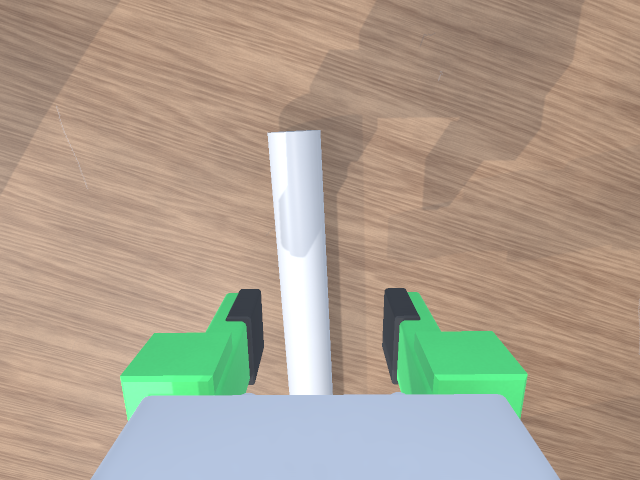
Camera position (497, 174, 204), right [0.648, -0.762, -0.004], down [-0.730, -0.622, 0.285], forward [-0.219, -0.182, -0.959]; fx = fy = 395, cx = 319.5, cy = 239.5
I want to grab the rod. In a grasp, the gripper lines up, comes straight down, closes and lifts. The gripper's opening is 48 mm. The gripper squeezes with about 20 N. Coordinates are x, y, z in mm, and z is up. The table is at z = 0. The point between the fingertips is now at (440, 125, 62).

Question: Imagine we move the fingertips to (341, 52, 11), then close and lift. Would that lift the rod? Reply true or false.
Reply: true

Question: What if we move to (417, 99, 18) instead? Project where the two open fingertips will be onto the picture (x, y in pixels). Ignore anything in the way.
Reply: (286, 336) and (376, 335)

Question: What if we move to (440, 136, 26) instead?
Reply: (254, 269) and (354, 268)
